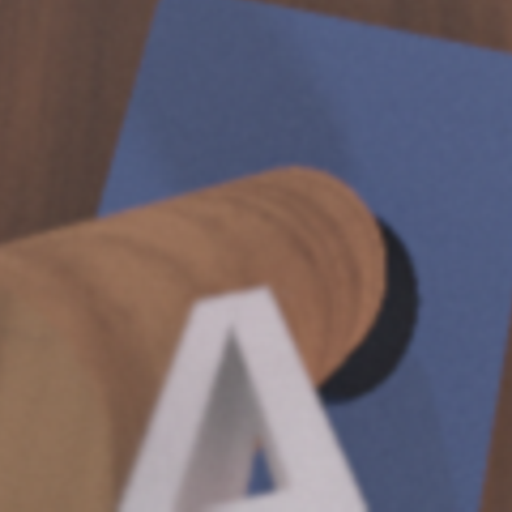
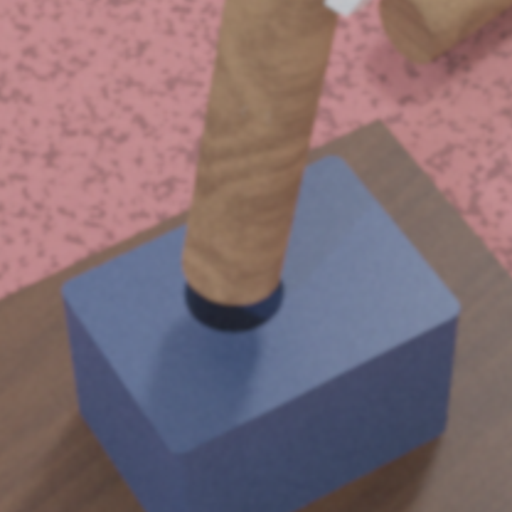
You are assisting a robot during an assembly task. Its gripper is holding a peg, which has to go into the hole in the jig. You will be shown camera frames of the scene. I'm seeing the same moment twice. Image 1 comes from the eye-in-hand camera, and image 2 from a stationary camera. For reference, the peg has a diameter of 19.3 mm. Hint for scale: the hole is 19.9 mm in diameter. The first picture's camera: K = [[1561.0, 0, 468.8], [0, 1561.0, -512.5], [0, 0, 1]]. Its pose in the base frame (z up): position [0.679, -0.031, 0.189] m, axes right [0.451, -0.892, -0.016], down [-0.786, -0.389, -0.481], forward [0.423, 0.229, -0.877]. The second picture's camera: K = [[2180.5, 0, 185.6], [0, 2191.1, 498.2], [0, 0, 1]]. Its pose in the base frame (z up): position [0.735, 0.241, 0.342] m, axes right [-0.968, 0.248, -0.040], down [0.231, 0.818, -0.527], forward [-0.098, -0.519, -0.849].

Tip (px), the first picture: (291, 269)
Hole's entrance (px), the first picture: (328, 301)
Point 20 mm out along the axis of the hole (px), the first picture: (309, 296)
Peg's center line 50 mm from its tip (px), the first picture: (162, 348)
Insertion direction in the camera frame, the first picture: [0.02, 0.48, 0.88]
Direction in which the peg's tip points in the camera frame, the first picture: [0.08, 0.35, 0.93]
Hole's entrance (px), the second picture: (234, 292)
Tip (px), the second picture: (231, 265)
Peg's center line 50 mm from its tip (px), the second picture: (268, 76)
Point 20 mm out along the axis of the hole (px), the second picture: (231, 228)
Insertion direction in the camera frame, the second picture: [0.04, 0.53, 0.85]
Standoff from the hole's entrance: 13.4 mm
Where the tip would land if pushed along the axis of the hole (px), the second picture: (233, 307)
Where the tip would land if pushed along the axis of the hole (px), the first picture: (305, 274)
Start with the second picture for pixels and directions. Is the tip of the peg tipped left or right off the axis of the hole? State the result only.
Left
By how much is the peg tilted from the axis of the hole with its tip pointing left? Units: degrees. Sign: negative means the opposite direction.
8.6
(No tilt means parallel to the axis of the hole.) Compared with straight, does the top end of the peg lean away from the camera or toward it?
away
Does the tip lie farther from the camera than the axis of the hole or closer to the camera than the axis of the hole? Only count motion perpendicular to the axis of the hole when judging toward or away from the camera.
Closer
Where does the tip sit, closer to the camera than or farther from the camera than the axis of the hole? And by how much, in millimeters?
Closer, 3.7 mm
